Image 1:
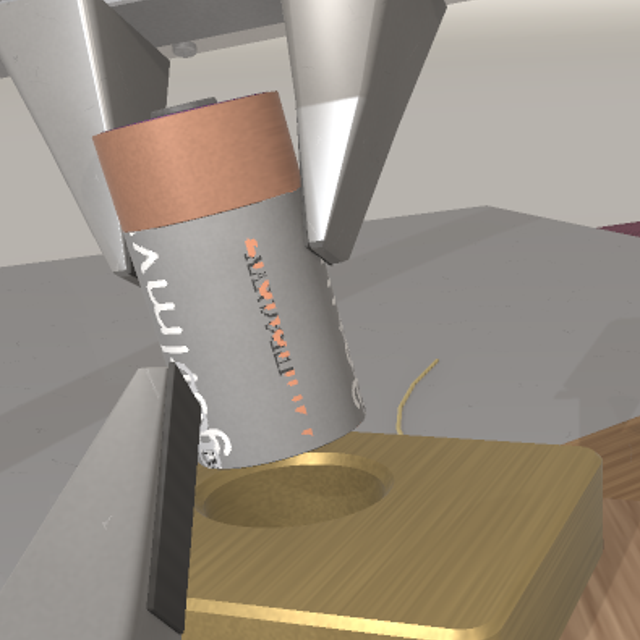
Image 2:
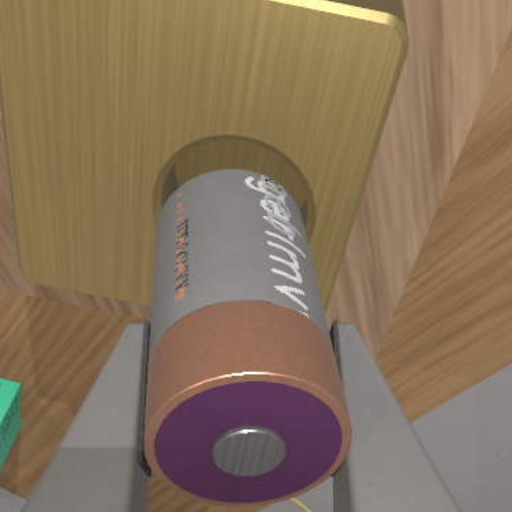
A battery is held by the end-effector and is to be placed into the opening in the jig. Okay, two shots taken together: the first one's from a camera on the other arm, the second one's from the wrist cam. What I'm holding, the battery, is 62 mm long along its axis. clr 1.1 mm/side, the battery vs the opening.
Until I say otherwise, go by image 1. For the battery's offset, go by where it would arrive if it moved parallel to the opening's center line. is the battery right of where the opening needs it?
no
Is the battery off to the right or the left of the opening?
It's off to the left.
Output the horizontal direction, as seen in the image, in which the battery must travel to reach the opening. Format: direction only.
right
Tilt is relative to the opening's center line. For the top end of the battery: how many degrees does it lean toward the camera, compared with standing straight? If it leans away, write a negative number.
-3°
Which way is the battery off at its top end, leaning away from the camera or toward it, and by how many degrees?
Away from the camera, 3°
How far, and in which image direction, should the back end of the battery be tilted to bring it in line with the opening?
10° to the right
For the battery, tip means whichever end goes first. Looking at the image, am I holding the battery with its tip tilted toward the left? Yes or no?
No
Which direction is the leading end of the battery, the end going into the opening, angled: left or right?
right
